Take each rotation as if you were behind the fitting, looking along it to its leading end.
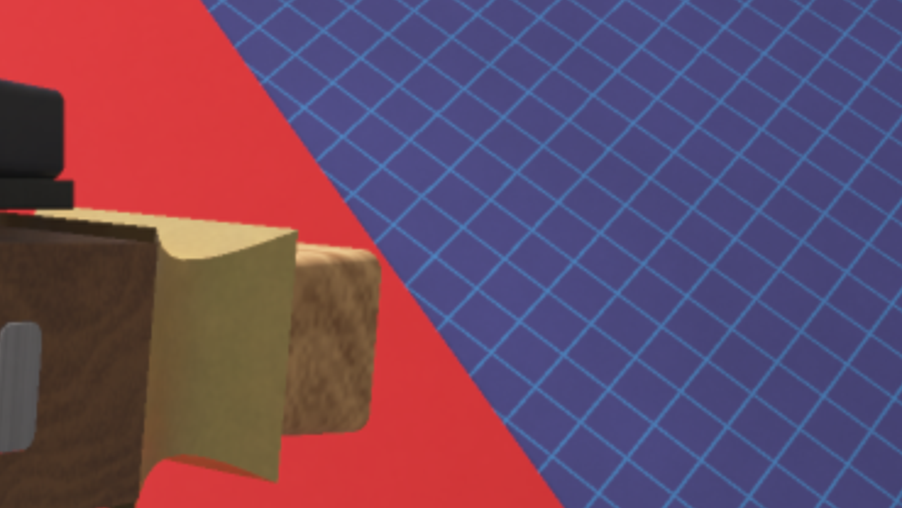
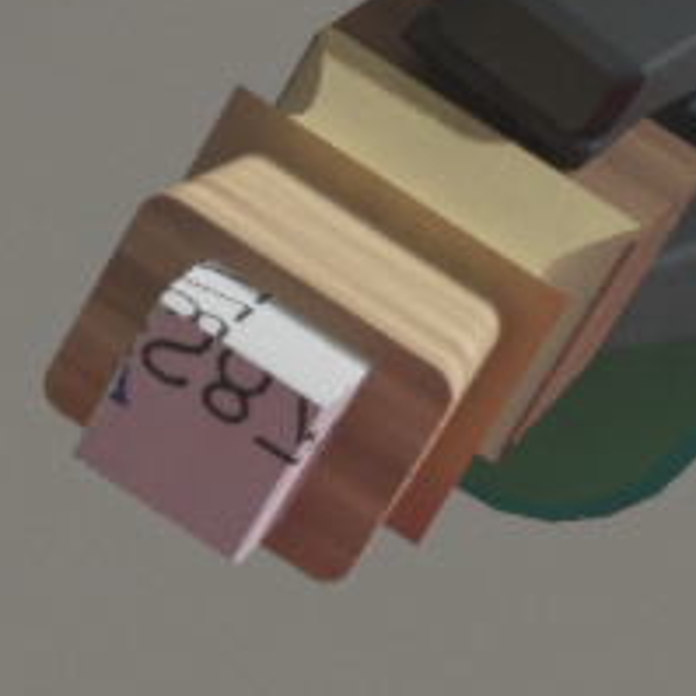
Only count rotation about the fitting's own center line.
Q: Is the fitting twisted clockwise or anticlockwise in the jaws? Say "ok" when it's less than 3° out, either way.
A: Clockwise
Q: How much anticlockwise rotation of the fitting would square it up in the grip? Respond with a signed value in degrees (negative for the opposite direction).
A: 5
